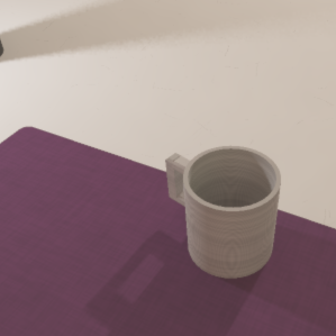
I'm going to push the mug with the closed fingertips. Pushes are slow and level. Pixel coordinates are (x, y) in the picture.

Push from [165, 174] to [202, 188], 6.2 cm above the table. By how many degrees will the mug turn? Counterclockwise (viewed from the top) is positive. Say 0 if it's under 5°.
9
